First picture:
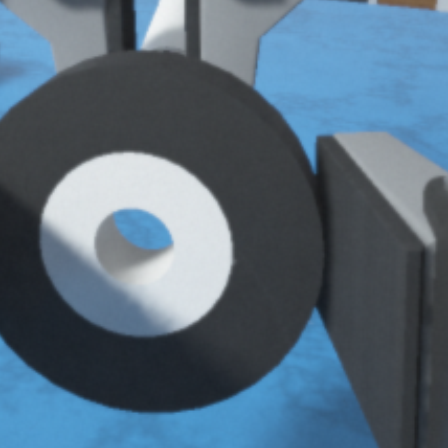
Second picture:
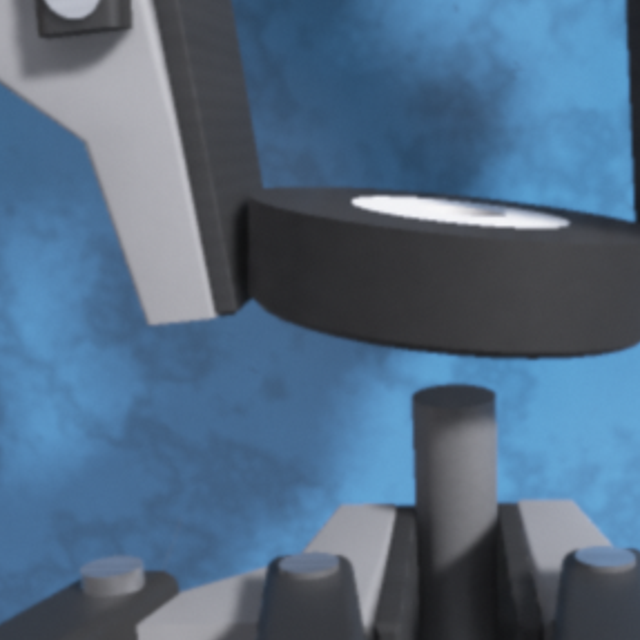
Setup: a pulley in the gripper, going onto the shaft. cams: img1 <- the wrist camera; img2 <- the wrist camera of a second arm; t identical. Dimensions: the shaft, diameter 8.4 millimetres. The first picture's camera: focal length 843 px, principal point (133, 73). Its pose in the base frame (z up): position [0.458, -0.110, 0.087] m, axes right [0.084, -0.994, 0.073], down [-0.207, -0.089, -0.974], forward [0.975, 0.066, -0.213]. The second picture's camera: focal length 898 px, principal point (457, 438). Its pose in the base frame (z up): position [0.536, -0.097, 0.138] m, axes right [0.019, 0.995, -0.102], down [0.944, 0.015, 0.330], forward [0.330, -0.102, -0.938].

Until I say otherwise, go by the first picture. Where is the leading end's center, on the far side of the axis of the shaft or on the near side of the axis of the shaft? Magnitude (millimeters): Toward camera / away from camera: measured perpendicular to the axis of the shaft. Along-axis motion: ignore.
Far side, 4.5 mm

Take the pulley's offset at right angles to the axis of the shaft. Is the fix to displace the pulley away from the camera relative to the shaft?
No

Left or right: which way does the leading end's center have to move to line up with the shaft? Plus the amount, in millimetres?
Left, 1.0 mm

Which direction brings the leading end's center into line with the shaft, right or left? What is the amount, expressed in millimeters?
Left, 1.0 mm

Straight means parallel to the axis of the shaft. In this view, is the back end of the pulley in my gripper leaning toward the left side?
Yes
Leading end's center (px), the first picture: (149, 214)
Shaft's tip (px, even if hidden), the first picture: (152, 157)
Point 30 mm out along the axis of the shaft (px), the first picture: (132, 256)
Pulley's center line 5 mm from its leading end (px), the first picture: (141, 230)
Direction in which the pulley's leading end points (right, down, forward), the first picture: [0.20, -0.21, 0.96]
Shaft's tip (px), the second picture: (453, 395)
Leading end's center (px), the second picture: (452, 308)
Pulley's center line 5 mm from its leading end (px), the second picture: (456, 258)
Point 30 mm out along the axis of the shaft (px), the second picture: (446, 66)
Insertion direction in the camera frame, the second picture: [0.02, 0.94, 0.33]
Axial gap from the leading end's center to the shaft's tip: 7.7 mm
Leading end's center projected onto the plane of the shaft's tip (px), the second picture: (453, 382)
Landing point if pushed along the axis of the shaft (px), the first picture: (153, 191)

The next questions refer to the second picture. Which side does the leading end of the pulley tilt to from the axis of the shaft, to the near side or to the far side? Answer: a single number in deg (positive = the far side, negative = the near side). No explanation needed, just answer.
0
